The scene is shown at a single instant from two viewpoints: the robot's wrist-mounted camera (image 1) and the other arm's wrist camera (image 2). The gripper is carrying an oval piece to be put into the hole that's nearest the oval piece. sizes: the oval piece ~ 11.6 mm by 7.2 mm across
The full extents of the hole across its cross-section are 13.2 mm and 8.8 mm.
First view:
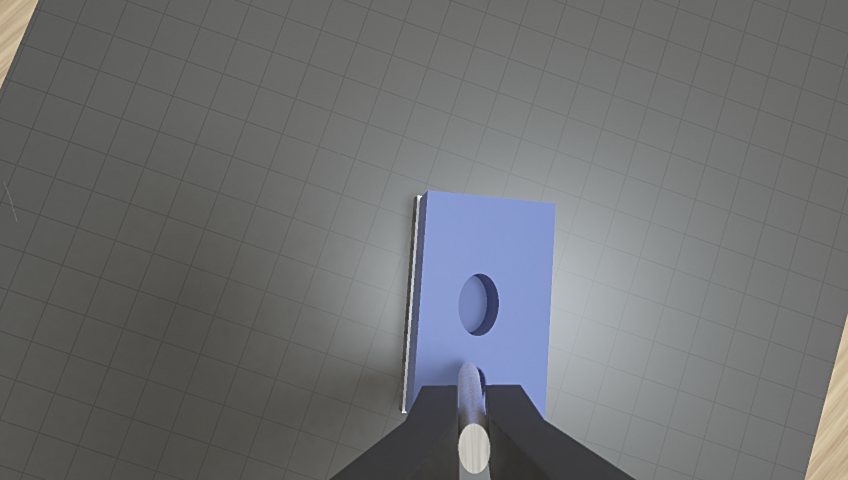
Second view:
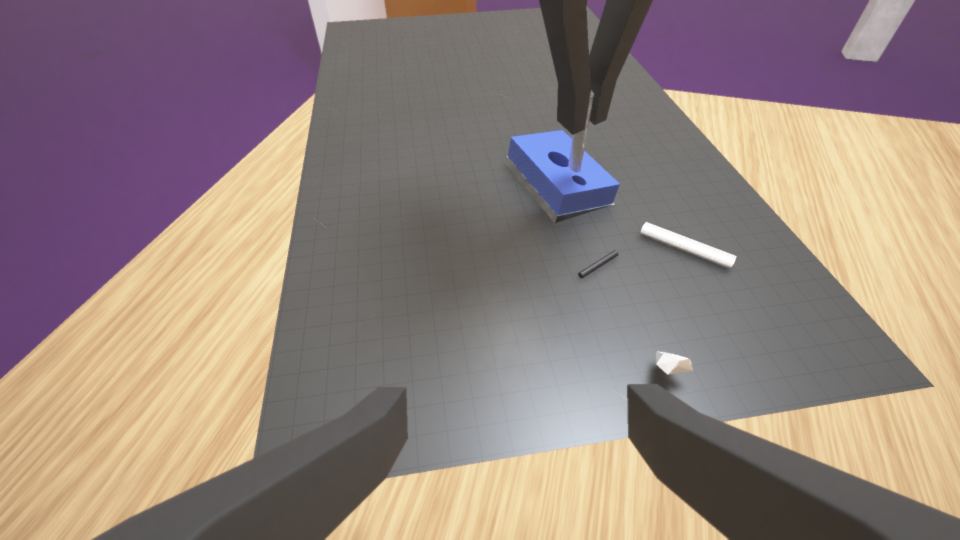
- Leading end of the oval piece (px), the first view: [468, 379]
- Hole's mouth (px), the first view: [473, 386]
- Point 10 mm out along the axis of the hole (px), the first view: [481, 391]
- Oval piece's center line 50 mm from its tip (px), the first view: [472, 431]
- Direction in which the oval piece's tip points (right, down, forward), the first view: [0.05, -0.02, 1.00]
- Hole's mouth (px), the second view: [579, 179]
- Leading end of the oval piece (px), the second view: [574, 167]
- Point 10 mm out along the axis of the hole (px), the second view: [582, 168]
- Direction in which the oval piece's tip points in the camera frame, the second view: [0.05, 0.56, 0.82]
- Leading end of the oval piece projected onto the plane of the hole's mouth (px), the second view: [571, 178]
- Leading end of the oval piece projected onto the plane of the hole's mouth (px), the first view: [462, 375]
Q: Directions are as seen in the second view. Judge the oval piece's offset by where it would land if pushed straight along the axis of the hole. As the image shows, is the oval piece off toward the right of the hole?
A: No
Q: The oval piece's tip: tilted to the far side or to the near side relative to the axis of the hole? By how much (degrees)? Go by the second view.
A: Far side, 13.3°
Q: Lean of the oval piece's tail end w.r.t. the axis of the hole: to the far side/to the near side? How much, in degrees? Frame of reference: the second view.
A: Near side, 13.3°
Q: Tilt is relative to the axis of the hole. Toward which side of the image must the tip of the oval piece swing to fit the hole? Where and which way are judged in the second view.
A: Left
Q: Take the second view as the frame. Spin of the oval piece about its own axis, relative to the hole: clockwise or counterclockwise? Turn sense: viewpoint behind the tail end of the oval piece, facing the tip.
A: Counterclockwise
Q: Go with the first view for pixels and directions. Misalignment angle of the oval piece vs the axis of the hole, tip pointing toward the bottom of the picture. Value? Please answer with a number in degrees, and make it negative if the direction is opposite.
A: -5.5
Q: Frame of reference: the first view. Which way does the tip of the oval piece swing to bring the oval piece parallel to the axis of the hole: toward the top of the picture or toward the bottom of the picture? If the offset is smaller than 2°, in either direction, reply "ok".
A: Down
